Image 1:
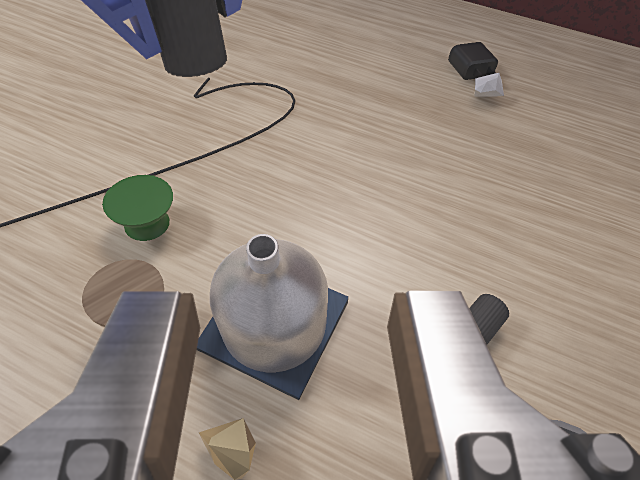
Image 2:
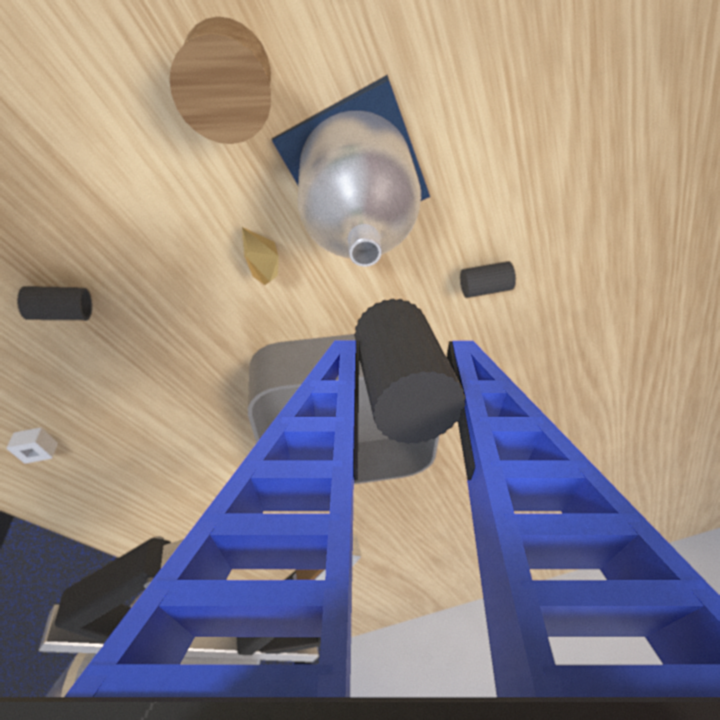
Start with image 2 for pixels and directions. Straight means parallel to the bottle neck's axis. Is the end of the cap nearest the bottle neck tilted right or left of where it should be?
left
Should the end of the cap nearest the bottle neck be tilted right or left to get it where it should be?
right
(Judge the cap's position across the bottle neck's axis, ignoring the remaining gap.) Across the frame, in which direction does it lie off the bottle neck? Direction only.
right
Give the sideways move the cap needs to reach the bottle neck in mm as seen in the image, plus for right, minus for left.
-4.5 mm
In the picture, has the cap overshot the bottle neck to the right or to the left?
It has overshot to the right.
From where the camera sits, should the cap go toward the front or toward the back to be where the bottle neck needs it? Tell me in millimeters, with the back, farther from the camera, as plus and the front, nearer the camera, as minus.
+23.7 mm
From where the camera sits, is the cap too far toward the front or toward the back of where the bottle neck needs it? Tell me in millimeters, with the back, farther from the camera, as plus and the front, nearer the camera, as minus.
-23.7 mm
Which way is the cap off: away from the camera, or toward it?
toward
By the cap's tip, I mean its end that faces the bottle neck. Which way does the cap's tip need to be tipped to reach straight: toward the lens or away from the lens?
Toward the lens, by 11.5°.
